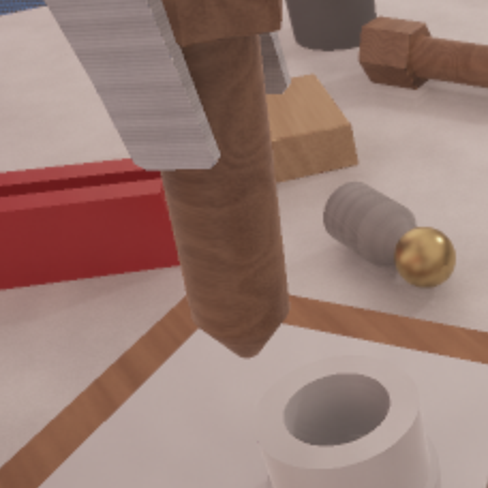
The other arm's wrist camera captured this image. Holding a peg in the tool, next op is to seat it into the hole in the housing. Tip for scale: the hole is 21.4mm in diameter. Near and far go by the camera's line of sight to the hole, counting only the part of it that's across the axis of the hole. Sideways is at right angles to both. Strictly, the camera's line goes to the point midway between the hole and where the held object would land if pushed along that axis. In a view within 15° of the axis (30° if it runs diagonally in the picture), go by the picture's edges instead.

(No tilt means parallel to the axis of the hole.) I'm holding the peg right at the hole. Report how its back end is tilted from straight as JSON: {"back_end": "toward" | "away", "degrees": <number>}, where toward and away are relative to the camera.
{"back_end": "toward", "degrees": 3}
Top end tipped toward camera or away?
toward
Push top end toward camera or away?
away
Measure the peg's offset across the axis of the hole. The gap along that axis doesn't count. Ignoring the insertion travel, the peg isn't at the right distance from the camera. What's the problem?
It's too far from the camera.
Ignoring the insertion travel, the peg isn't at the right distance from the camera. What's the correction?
Bring it closer to the camera.
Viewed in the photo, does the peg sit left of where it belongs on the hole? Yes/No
Yes
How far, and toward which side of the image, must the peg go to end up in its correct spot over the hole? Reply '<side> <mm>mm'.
right 13.2mm
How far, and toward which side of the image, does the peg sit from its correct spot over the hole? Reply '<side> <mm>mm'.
left 13.2mm
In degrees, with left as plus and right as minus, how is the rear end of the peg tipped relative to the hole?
-7°
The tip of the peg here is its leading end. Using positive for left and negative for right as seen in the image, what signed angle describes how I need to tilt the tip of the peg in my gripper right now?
-7°
